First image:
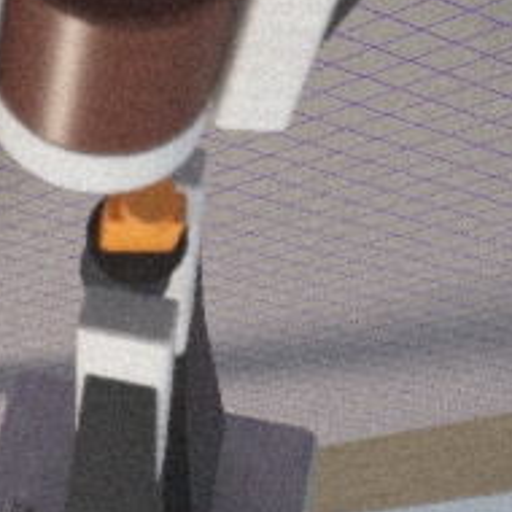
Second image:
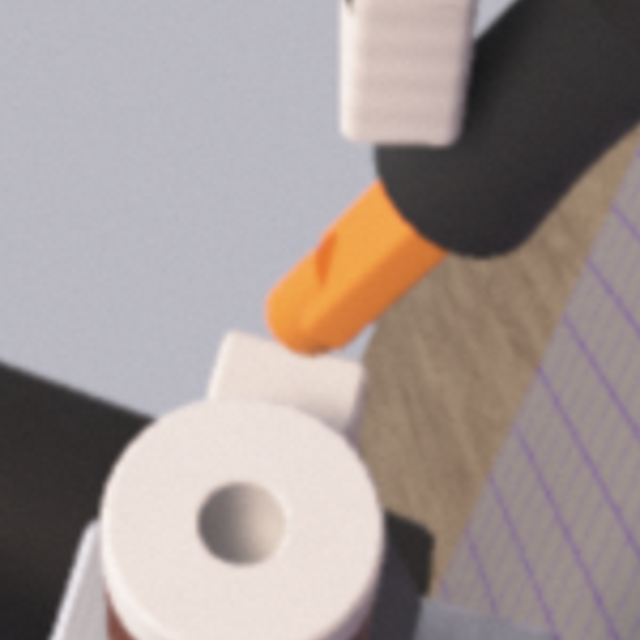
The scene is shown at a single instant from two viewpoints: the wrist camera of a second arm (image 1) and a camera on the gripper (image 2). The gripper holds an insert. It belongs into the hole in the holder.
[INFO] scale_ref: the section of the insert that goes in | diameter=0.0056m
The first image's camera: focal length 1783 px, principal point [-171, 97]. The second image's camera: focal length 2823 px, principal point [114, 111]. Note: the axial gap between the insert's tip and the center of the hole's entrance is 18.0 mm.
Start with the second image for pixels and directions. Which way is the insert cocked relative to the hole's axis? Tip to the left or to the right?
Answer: Left
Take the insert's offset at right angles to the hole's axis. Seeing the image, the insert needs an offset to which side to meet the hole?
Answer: The left
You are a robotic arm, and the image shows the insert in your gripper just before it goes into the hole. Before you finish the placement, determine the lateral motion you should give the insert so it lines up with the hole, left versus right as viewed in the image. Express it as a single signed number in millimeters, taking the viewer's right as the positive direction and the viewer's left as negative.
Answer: -3.0 mm
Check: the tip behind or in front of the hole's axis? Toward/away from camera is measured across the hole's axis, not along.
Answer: Behind
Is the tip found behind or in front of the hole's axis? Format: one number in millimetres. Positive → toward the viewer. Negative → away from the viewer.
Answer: -7.1
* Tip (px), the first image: [150, 197]
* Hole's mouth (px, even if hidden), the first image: [94, 104]
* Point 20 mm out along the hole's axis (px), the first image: [73, 220]
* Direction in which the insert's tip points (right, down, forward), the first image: [-0.11, -0.25, -0.96]
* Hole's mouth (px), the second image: [243, 522]
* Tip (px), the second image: [303, 319]
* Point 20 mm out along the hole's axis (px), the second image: [250, 401]
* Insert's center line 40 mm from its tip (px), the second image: [611, 29]
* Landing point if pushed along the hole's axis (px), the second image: [293, 432]
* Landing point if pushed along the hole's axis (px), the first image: [176, 91]
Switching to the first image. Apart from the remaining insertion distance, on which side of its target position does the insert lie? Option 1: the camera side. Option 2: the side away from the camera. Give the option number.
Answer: 2
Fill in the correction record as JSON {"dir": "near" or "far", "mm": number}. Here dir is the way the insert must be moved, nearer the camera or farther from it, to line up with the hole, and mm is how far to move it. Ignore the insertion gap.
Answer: {"dir": "near", "mm": 3.3}
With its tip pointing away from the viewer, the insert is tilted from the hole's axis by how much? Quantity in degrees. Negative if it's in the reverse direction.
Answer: -22
